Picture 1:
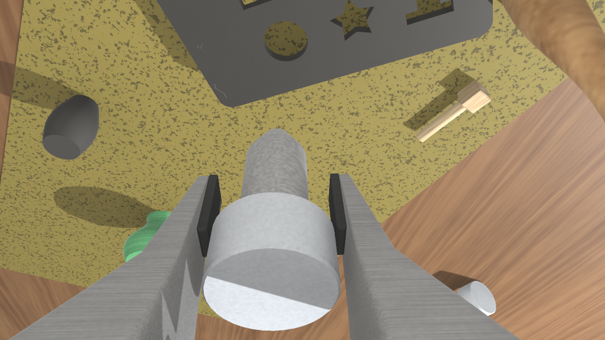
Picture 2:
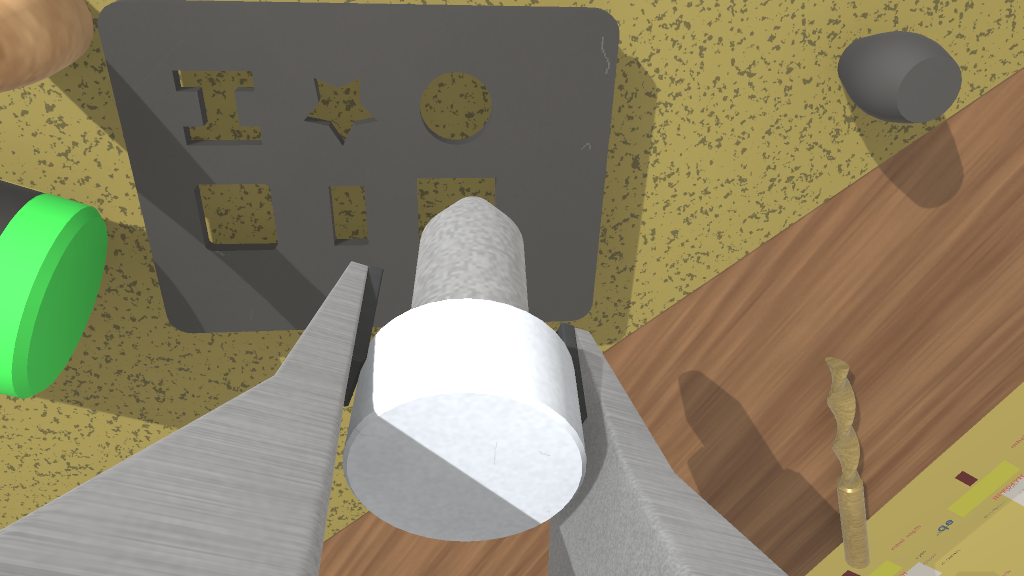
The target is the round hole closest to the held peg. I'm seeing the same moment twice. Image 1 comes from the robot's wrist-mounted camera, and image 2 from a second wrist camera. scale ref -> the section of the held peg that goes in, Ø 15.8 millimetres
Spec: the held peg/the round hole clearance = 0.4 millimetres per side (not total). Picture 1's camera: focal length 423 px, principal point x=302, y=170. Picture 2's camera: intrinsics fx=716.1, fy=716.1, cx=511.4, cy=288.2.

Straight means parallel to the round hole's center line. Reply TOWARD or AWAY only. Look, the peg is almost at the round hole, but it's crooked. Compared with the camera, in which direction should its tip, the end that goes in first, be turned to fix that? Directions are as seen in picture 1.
TOWARD

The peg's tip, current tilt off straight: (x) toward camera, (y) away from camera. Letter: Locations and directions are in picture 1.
y

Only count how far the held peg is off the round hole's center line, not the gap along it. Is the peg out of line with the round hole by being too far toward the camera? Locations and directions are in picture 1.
Yes

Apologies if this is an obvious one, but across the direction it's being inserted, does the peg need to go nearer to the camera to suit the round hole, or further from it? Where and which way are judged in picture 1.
further

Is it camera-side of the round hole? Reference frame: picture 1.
Yes.

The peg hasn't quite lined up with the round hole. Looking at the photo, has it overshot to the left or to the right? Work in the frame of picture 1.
It has overshot to the left.

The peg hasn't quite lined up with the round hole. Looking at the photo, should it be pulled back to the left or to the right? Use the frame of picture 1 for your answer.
It should be pulled back to the right.

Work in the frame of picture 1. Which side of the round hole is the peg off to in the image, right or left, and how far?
Left, 1.2 mm
